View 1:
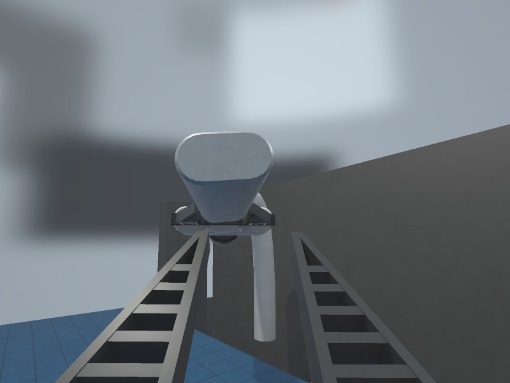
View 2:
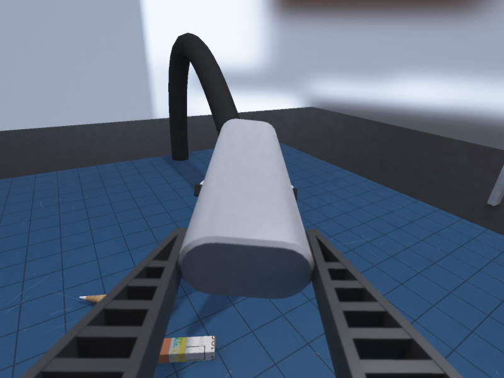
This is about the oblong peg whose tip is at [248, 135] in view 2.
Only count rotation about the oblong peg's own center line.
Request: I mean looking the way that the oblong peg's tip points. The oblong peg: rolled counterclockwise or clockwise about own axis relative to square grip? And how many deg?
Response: 4.9° clockwise
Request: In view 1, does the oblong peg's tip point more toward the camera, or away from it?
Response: toward
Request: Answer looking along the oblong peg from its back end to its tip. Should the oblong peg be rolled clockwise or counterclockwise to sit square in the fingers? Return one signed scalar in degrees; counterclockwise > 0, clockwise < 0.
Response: 4.9
